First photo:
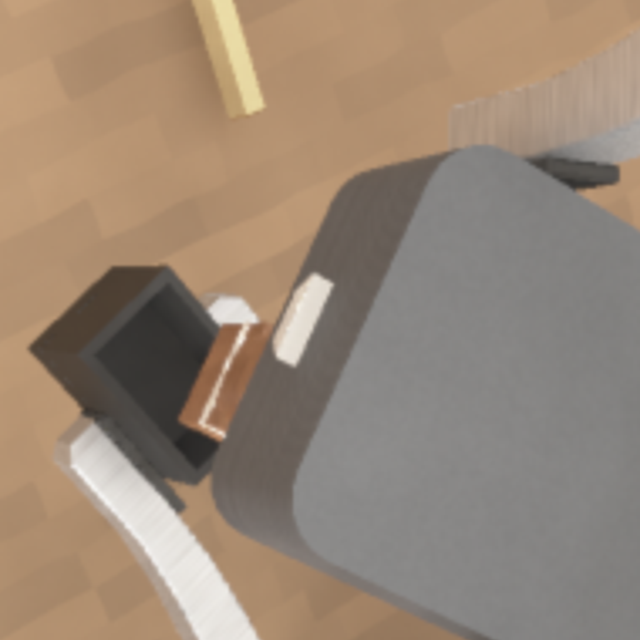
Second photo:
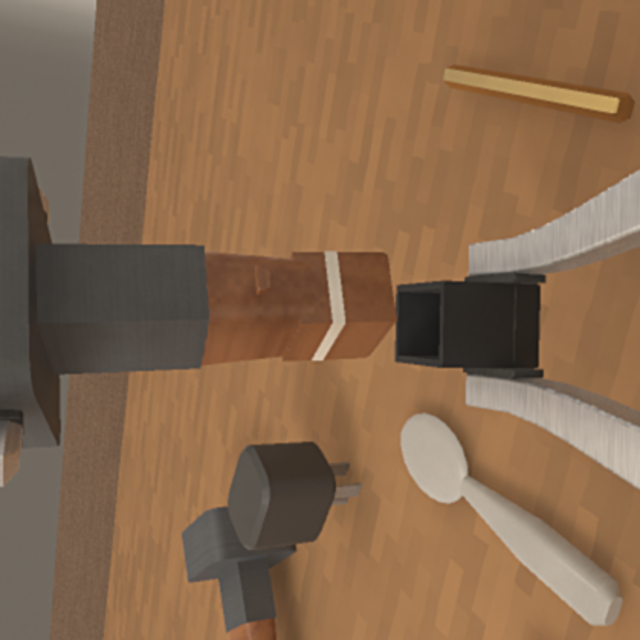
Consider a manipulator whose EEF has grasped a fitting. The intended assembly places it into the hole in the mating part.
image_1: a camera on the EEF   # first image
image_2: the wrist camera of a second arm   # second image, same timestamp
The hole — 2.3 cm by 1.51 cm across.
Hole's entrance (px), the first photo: (182, 377)
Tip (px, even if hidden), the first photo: (268, 407)
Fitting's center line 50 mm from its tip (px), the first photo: (415, 421)
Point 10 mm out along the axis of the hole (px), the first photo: (209, 381)
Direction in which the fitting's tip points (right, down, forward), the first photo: [-0.39, -0.08, 0.92]
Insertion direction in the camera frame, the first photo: [-0.47, -0.11, 0.87]
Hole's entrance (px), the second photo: (417, 324)
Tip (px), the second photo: (378, 307)
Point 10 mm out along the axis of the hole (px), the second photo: (376, 323)
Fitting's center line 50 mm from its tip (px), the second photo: (122, 312)
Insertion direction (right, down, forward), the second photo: [0.91, -0.01, 0.42]
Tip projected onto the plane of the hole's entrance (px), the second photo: (433, 309)
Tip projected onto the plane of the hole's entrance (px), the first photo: (232, 401)
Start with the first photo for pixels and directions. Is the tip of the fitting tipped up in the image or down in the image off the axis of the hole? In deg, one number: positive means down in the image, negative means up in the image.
1
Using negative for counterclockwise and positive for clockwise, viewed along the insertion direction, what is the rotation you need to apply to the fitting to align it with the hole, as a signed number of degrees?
+21°
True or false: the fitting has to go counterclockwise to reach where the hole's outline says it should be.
False.
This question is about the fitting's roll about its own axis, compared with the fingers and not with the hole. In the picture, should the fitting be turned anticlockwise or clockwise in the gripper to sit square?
anticlockwise
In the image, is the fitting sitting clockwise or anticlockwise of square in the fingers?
clockwise
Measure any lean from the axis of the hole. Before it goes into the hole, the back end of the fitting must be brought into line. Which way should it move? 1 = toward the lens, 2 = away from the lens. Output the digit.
2
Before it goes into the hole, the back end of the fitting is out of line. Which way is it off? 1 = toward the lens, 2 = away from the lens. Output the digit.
1
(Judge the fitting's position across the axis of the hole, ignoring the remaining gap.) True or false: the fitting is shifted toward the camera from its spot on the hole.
False
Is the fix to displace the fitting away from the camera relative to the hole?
No
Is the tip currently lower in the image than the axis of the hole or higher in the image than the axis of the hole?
Lower
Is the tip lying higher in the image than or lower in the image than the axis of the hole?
Lower
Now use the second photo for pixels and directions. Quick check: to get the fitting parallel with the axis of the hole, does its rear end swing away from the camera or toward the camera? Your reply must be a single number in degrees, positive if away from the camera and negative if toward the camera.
-5
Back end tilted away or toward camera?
away
